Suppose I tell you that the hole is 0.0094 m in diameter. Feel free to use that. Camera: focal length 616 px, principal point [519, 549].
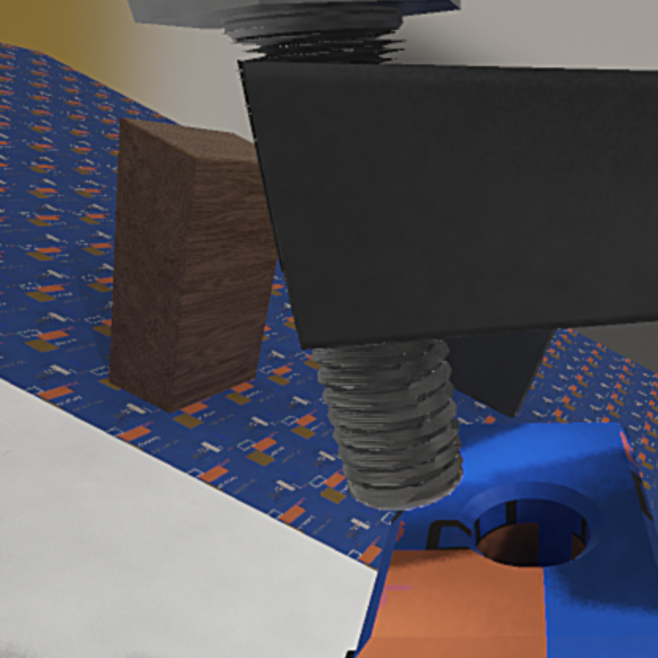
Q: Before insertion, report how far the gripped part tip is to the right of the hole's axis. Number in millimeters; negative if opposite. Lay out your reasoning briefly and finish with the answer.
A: Tip at [407, 480], hole at [530, 520]
Gap along the axis ≈ 5.9 mm
Pushed straight in, it lands at [417, 548]
Its miss has a component of 115.3 px to the left
Scale that way ≈ 13.17 px/mm
Offset = 115.3 / 13.17 = 8.8 mm
So: -8.8

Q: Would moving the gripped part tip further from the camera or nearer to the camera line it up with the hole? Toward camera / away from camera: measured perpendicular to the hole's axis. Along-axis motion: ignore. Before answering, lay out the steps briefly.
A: Tip at [407, 480], hole at [530, 520]
Gap along the axis ≈ 5.9 mm
Pushed straight in, it lands at [417, 548]
Its miss has a component of 20.7 px nearer to the camera
Scale that way ≈ 7.86 px/mm
Offset = 20.7 / 7.86 = 2.6 mm
So: Further

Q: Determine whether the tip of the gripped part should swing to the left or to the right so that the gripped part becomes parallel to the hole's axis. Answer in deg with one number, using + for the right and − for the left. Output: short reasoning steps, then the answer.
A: Tip at [407, 480]
20 mm back along its center line: [335, 124]
If it were straight, that would be at [356, 123]
The difference has a component of 21.1 px to the left
At about 21.22 px/mm, that's 21.1 / 21.22 = 1.0 mm
Its rear end leans asin(1.0 / 20) = 3° that way, so its tip points to the right
So: -3
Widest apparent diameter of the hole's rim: 120 px
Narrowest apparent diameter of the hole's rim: 70 px
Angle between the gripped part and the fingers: 94°
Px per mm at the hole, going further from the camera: 7.5
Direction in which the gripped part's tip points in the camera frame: [0.06, 0.78, 0.62]
